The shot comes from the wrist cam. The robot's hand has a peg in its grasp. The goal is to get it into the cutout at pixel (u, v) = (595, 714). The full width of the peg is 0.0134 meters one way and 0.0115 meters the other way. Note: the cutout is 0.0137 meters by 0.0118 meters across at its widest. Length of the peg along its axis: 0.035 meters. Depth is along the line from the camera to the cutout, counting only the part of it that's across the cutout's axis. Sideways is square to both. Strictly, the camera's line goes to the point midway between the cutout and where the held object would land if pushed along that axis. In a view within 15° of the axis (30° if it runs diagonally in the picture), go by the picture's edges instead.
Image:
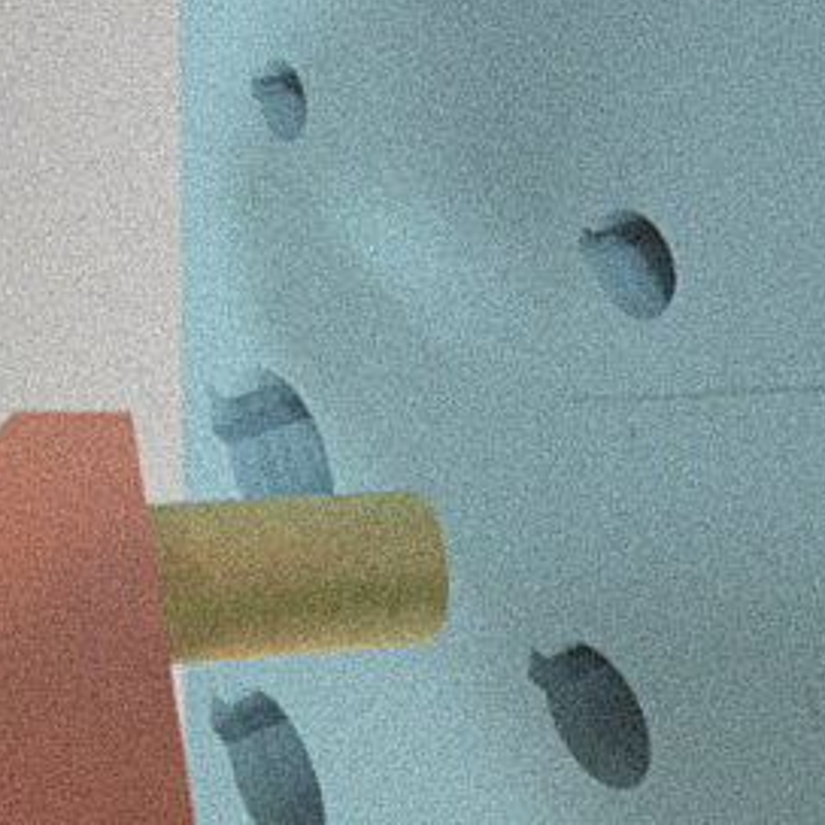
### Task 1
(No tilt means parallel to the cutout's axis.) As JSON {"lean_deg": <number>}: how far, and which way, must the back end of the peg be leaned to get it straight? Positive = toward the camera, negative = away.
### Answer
{"lean_deg": 7}
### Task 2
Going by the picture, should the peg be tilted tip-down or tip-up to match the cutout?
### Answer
tip-up
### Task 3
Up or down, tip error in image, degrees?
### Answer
Down 16°
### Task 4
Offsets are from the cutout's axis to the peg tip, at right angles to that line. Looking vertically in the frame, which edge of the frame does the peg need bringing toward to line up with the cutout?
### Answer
The bottom edge
